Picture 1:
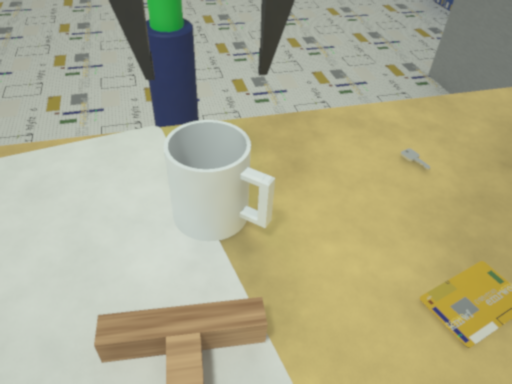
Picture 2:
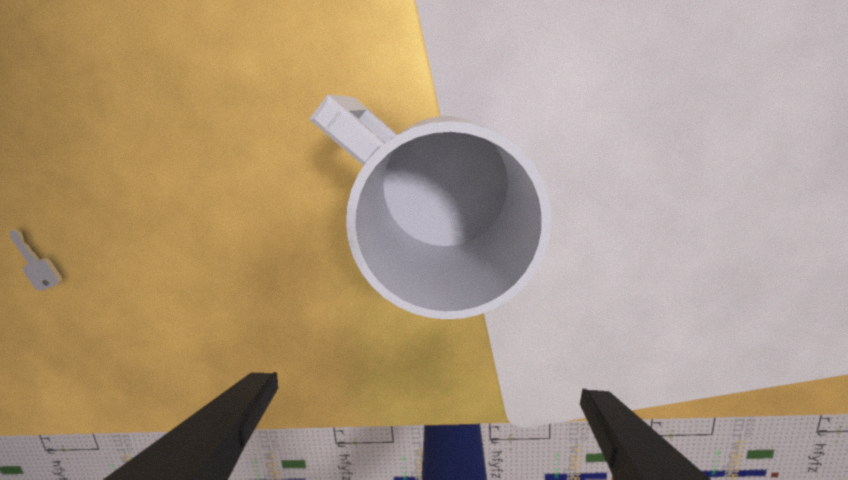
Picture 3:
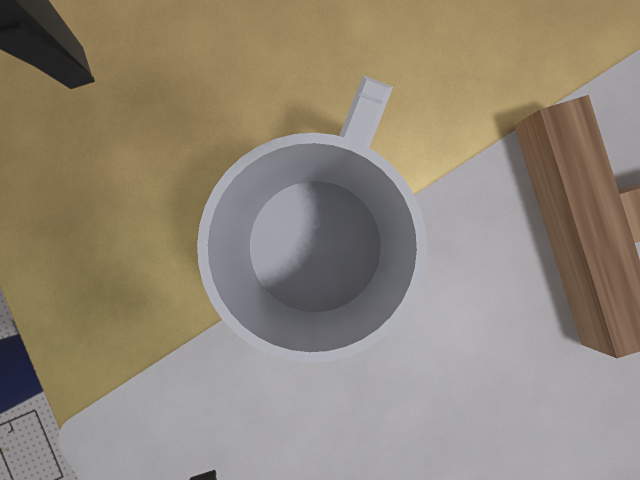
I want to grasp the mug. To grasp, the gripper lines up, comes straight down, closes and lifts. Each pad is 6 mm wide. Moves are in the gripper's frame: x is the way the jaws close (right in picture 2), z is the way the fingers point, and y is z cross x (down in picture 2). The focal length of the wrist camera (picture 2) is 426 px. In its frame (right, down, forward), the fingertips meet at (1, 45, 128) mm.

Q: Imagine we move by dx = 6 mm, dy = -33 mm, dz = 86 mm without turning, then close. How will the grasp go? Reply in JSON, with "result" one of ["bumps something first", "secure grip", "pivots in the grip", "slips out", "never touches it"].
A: {"result": "secure grip"}

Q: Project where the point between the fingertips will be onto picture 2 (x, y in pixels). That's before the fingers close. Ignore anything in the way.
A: (448, 212)

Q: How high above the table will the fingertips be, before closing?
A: 47 mm

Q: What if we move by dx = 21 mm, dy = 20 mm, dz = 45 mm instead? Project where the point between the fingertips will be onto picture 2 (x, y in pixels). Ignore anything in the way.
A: (479, 363)

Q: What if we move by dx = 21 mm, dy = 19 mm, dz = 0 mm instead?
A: (493, 442)
